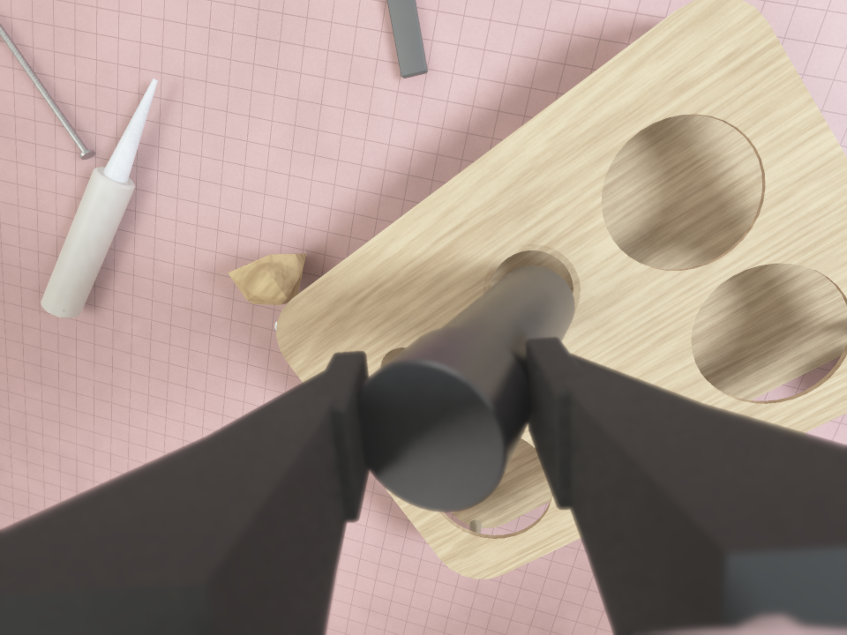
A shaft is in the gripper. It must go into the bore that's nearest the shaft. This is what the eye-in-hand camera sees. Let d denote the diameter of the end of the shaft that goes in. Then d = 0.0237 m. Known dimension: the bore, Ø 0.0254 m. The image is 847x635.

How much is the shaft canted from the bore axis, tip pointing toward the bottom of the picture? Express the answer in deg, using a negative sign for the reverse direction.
-1.0
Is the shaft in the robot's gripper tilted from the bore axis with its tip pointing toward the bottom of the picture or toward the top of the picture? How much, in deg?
1.0° up
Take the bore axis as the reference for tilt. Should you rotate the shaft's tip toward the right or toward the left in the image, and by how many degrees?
Toward the left, 12.6°
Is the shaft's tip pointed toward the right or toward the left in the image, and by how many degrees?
Toward the right, 12.6°
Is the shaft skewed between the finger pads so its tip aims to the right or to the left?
right
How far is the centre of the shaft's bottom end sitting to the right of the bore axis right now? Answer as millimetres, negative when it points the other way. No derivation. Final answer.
0.5
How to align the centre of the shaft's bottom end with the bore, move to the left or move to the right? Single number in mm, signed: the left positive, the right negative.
0.5
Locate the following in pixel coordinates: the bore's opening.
(531, 291)
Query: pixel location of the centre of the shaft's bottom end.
(533, 305)
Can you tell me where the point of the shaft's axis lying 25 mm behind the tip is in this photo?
(512, 330)
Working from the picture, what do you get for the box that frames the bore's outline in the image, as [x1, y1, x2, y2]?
[490, 250, 573, 330]
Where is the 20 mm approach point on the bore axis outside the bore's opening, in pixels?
(532, 308)
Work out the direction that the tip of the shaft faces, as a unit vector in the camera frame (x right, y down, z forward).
[0.38, -0.27, 0.88]
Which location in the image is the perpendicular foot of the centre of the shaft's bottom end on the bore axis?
(531, 300)
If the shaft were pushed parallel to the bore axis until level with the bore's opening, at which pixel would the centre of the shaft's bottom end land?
(532, 297)
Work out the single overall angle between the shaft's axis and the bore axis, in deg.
12.6
